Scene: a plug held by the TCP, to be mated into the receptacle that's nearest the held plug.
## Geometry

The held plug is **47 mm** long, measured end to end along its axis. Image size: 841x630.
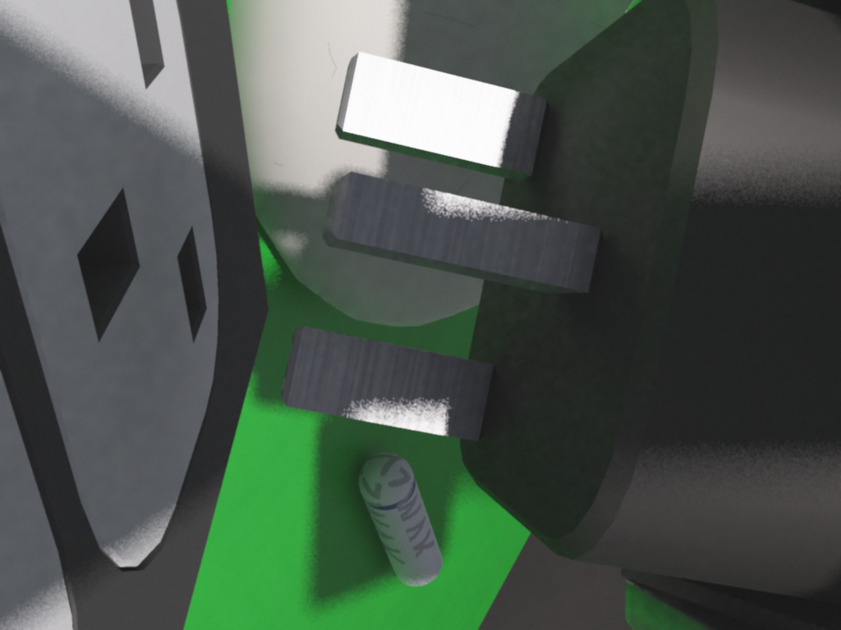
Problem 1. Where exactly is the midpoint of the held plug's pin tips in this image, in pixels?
(322, 219)
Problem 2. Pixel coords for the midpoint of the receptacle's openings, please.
(141, 212)
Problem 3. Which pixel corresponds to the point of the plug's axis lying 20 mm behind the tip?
(590, 277)
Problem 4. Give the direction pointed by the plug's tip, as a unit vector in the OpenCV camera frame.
[-0.97, -0.20, -0.17]
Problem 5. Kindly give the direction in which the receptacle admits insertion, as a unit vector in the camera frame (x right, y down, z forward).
[-1.00, 0.03, 0.01]
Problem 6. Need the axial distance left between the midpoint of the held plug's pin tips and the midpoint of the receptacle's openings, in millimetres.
12.9
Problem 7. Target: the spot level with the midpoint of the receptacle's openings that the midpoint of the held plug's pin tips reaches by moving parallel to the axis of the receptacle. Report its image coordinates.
(139, 225)
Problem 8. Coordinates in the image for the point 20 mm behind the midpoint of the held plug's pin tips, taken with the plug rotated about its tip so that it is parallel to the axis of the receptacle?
(608, 209)
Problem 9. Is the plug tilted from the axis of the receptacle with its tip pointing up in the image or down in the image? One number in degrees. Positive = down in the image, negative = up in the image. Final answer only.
-14
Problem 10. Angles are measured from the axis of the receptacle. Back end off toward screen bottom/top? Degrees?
Toward screen bottom, 14°
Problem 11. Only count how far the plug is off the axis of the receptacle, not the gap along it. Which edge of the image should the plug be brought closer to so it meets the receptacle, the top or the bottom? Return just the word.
top
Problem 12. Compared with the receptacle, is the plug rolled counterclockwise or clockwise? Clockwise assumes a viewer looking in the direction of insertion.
Clockwise
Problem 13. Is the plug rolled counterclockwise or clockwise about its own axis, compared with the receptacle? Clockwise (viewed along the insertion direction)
Clockwise
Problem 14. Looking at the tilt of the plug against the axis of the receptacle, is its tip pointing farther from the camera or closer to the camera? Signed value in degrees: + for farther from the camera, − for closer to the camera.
-9
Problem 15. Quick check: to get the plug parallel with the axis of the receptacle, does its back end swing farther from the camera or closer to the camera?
Closer
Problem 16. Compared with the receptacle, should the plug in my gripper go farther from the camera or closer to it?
It should go farther from the camera.
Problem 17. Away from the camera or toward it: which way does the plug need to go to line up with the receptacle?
away
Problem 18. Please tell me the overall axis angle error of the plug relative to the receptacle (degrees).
17
